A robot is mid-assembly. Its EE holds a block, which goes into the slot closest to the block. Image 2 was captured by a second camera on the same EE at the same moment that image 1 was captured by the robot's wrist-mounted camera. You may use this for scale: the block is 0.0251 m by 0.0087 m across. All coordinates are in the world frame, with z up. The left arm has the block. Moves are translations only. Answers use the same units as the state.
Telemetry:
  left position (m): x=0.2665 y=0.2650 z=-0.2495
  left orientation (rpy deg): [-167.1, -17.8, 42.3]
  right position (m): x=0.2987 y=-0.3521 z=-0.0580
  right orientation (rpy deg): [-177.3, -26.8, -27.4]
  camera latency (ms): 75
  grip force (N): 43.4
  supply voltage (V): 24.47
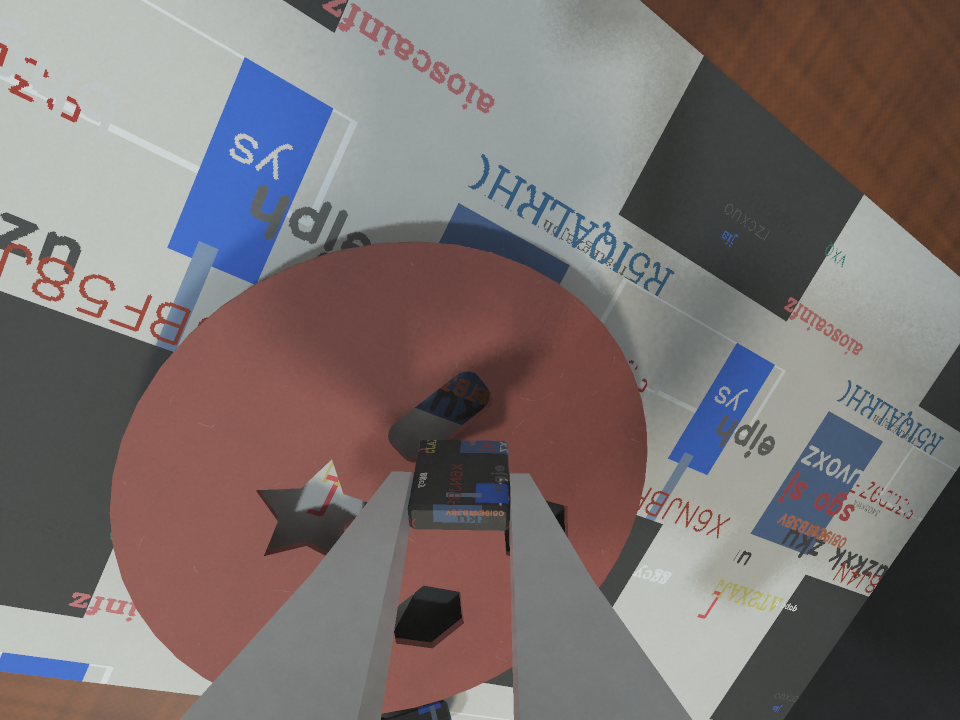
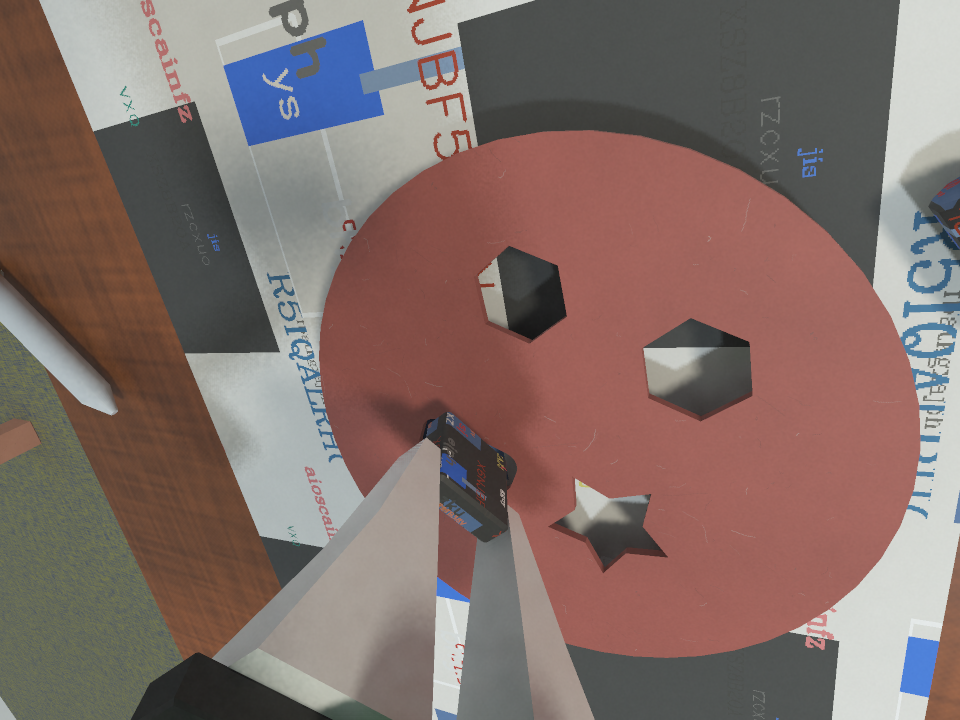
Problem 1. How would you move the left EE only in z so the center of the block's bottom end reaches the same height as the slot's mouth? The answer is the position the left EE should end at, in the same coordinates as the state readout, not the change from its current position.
x=0.2665 y=0.2650 z=-0.2552
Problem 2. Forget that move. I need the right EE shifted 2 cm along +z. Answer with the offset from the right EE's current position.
x=0.0000 y=0.0000 z=0.0200
